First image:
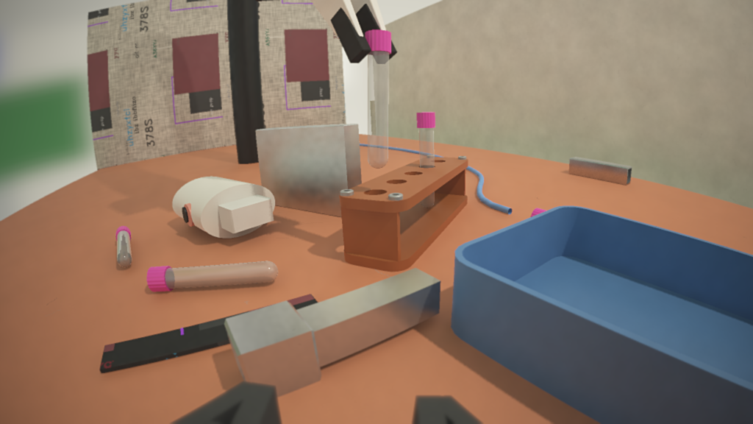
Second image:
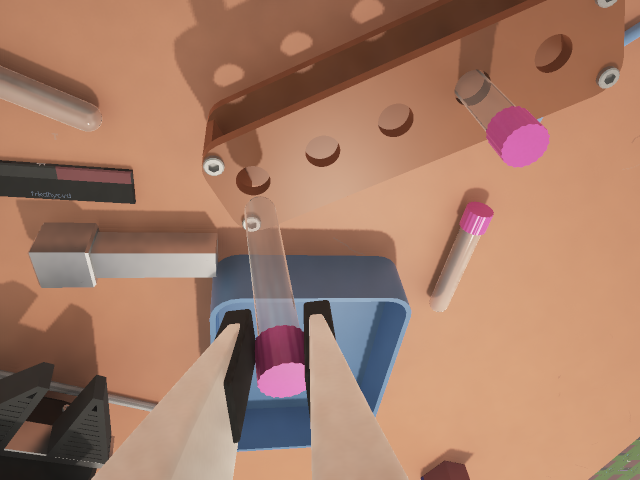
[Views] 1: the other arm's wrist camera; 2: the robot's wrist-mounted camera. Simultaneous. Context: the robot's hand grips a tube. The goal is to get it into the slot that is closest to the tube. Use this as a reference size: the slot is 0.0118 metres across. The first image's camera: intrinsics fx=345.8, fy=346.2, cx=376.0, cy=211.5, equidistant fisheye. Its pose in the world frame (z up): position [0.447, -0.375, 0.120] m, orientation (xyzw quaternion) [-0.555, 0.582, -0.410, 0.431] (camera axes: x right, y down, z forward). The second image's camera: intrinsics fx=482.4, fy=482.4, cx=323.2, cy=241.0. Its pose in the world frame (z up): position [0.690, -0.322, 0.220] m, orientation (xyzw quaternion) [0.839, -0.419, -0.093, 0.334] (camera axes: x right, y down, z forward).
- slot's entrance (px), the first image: [375, 192]
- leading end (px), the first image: [377, 168]
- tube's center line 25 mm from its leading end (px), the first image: [377, 117]
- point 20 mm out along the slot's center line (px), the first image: [373, 152]
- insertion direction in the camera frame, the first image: [0.05, 0.95, 0.29]
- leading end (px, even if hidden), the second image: [258, 203]
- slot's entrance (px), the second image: [253, 181]
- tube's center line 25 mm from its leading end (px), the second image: [266, 253]
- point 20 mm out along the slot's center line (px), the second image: [254, 216]
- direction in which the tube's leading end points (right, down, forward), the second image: [-0.19, -0.63, 0.75]
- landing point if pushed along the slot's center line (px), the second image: [258, 183]
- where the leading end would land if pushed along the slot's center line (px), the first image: [378, 191]
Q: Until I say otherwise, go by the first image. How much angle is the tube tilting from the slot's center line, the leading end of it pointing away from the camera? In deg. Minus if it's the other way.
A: -2
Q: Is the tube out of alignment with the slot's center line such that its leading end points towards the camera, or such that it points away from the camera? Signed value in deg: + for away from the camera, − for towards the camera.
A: -2
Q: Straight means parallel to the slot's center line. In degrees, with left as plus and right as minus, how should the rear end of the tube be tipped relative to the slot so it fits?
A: +3°
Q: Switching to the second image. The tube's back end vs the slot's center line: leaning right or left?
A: right
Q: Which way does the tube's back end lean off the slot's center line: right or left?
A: right
